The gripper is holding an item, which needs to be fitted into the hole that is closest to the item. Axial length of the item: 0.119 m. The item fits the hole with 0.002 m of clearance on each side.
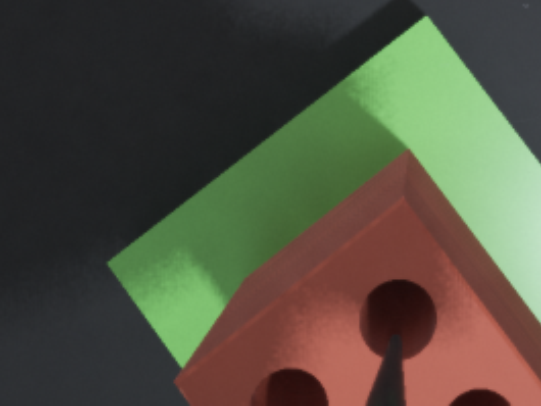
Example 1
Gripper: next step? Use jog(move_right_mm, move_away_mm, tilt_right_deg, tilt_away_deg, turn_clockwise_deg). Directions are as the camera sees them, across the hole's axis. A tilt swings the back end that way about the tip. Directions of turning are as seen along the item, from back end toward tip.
jog(0.1, -0.8, 1, 0, 0)
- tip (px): (395, 340)
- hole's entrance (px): (398, 319)
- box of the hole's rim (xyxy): [358, 279, 436, 360]
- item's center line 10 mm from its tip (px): (391, 366)
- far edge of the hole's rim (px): (394, 360)

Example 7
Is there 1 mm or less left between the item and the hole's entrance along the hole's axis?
no
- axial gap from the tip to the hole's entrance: 6.5 mm
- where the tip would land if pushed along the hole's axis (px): (397, 324)
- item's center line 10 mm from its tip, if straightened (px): (393, 366)
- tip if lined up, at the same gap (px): (396, 334)
